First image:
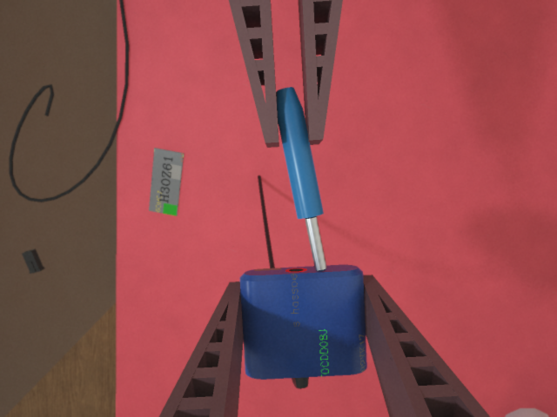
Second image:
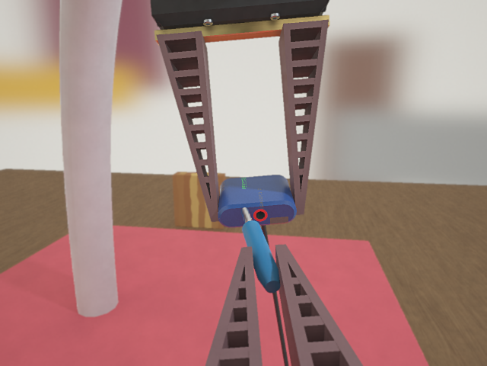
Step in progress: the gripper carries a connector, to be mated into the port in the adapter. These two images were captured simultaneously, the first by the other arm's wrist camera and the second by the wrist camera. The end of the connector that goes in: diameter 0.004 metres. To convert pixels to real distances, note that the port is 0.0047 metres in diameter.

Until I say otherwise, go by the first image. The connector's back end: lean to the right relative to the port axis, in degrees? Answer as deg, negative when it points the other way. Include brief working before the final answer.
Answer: Leading end at (321,270)
50 mm back along its center line: (290,116)
If it were straight, that would be at (313,114)
The difference has a component of 23.4 px to the left
At about 3.19 px/mm, that's 23.4 / 3.19 = 7.3 mm
Its back end leans asin(7.3 / 50) = 8° that way, so its leading end points to the right
=> -8
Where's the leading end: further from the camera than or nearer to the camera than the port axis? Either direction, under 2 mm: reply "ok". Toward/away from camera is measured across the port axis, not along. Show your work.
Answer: The first image: leading end at (321,270), port at (296,270)
The second image: leading end at (244,210), port at (260,215)
Let g be the gap along the axis, d the offset away from the first image's camera, and s the offset to the right in the first image
s ≈ 8.2 mm
In the first image it looks -0.4 mm out along the axis: 0.98 g + 0.2 d - 0.01 s = -0.4
In the second image it looks -3.4 mm out along the axis: 0.52 g + 0.85 d - 0.1 s = -3.4
Solving: g = 0.3 mm, d = -3.2 mm
=> Nearer
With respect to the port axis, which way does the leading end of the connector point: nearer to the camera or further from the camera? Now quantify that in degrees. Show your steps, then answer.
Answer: Leading end at (321,270)
50 mm back along its center line: (290,116)
If it were straight, that would be at (313,114)
The difference has a component of 1.2 px nearer to the camera
At about 0.6 px/mm, that's 1.2 / 0.6 = 2.0 mm
Its back end leans asin(2.0 / 50) = 2° that way, so its leading end points further from the camera
=> 2° further
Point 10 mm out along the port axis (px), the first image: (294,240)
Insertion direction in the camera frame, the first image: [0.05, 1.00, 0.04]
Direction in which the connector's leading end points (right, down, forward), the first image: [0.20, 0.98, 0.07]
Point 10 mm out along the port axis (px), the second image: (261,226)
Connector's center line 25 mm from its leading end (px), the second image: (254,236)
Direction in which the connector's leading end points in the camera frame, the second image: [-0.17, -0.39, 0.90]
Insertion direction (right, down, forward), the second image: [-0.02, -0.44, 0.90]
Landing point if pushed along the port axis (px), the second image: (244,210)
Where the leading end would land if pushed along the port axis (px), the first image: (321,271)
